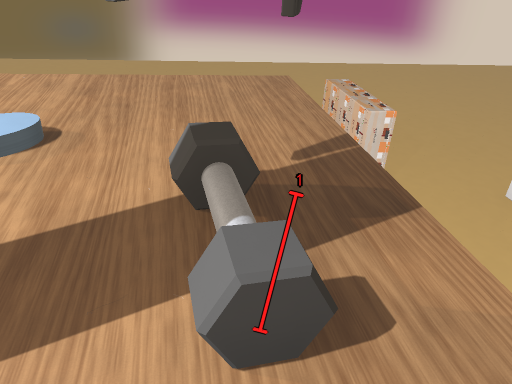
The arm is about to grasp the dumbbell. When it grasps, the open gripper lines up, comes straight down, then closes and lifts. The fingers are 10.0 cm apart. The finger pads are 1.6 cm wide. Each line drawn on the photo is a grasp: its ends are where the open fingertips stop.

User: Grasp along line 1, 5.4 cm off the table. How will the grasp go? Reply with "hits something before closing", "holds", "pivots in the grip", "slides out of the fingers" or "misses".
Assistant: slides out of the fingers
